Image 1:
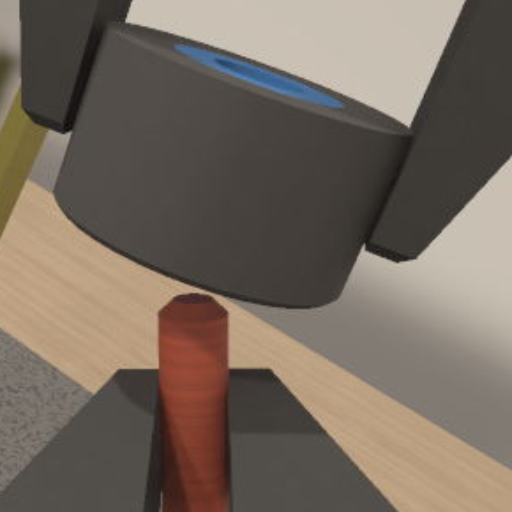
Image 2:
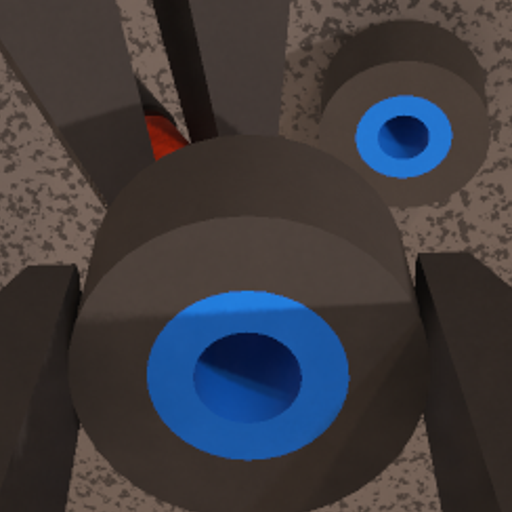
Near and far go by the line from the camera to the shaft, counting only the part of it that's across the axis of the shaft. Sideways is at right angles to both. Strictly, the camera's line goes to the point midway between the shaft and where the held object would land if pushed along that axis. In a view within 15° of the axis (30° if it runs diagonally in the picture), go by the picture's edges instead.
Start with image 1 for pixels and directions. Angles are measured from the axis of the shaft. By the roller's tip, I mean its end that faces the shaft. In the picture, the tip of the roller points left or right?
left
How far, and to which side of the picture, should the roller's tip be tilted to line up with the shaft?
21° to the right
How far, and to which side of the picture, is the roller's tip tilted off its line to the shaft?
21° to the left
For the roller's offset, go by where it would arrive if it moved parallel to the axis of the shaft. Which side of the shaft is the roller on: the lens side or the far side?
the far side
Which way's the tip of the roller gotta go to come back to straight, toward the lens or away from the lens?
Toward
